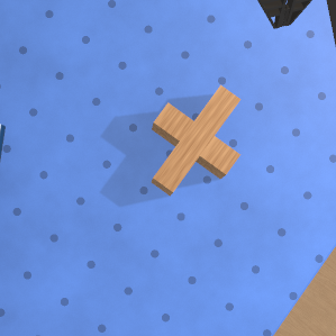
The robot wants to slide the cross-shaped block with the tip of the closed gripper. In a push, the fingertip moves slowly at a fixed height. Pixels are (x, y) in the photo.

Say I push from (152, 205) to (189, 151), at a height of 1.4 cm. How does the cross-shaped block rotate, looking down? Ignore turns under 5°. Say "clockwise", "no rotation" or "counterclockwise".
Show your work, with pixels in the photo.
In the photo, it goes mostly up.
The center of mass is at (194, 141).
The push's line passes through the center of mass.
Pushing up, through the center of mass, slides it with almost no turn.
Answer: no rotation
